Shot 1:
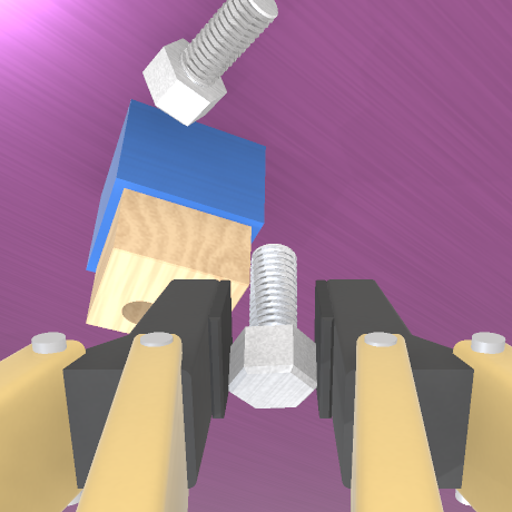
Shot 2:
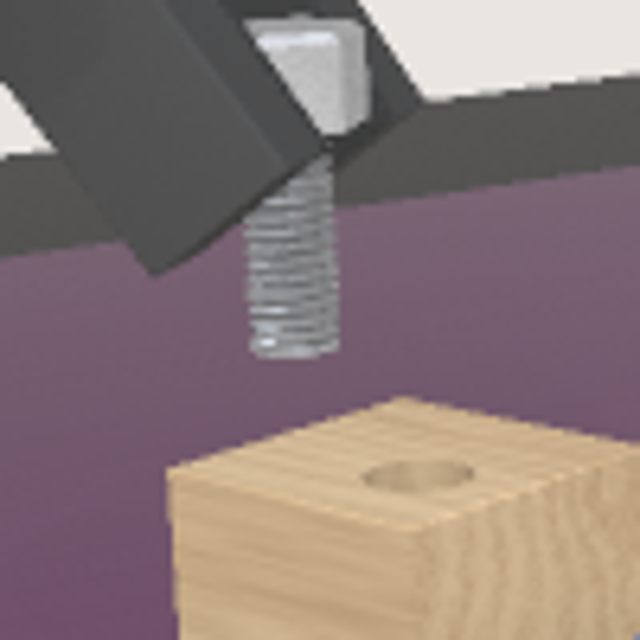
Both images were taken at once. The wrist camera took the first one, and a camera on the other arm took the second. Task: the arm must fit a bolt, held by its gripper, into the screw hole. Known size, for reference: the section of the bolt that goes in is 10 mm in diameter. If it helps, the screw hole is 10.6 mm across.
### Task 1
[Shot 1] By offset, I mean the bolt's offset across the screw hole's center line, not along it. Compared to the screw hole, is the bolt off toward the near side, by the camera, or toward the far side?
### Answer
Toward the near side, 29.9 mm.
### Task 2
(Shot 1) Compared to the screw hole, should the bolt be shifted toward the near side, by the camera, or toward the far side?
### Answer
Toward the far side, 29.9 mm.
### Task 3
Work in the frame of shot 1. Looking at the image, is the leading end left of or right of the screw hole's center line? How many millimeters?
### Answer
29.0 mm right
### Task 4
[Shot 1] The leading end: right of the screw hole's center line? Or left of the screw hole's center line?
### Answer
Right
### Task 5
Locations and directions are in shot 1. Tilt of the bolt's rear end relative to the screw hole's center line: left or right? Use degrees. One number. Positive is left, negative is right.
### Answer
0.0
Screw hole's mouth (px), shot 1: (143, 313)
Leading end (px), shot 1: (273, 257)
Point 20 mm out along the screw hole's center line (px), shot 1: (133, 383)
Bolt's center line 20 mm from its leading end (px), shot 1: (273, 334)
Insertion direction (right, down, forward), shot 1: [0.00, -0.84, 0.55]
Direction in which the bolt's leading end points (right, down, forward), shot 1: [0.00, -0.84, 0.55]
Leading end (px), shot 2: (295, 347)
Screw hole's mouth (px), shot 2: (418, 475)
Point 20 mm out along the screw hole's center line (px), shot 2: (411, 261)
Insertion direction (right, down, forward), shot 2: [0.05, 0.92, 0.38]
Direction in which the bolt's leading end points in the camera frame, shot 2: [0.05, 0.92, 0.38]
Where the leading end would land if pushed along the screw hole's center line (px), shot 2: (297, 376)
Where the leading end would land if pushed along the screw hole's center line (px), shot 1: (274, 246)
